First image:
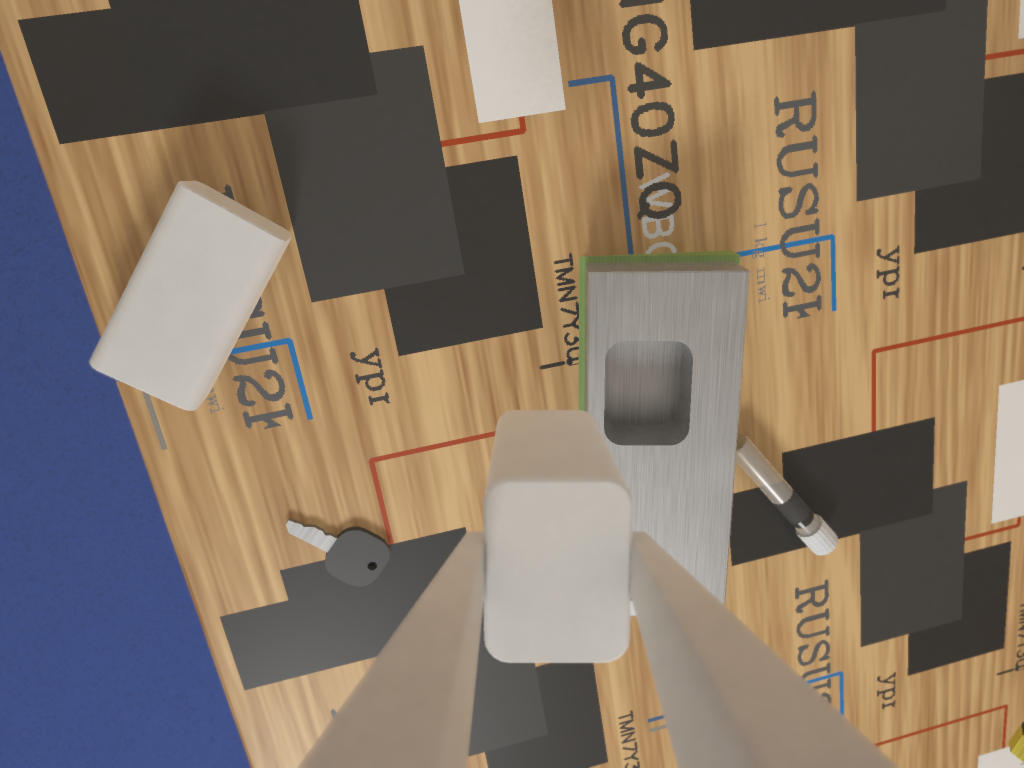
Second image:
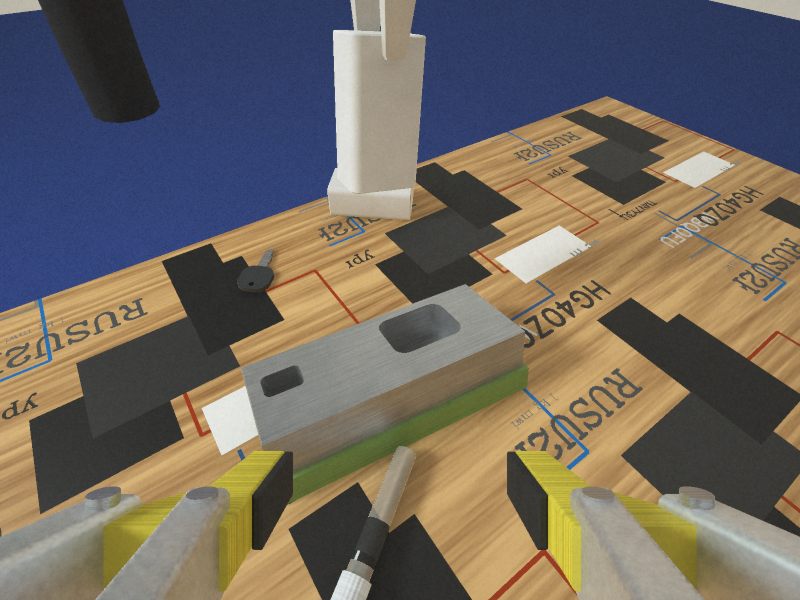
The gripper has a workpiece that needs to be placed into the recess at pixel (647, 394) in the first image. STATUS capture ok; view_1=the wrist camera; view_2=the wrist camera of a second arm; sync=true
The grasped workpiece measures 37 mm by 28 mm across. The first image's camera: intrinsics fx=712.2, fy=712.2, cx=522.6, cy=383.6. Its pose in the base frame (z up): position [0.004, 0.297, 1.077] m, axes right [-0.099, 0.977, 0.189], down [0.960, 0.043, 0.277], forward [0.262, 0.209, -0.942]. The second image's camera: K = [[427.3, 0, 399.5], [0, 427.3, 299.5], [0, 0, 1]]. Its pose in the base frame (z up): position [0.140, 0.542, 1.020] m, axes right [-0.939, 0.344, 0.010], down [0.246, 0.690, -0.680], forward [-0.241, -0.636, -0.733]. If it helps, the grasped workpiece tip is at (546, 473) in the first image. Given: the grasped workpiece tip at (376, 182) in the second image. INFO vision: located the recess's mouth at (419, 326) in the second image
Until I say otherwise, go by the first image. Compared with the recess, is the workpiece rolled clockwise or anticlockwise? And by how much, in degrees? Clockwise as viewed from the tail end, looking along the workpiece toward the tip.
1 degree clockwise
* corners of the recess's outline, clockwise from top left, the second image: (374, 324), (436, 301), (466, 329), (399, 356)
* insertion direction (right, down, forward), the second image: [0.10, 0.82, 0.56]
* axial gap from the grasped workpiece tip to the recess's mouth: 75 mm
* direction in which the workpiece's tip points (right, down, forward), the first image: [0.00, -0.15, 0.99]

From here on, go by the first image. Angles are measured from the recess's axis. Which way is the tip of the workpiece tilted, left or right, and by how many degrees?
Left, 4 degrees
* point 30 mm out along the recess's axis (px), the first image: (657, 420)
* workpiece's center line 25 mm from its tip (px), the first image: (549, 500)

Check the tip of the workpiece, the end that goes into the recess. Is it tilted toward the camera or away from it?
Away from it

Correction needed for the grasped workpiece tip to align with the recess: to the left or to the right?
right
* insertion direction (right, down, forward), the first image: [0.06, -0.29, 0.96]
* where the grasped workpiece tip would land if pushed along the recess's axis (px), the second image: (391, 296)
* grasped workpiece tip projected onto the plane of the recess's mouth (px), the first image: (550, 394)
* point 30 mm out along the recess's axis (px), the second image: (415, 282)

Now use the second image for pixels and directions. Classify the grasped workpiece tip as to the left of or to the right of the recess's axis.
left
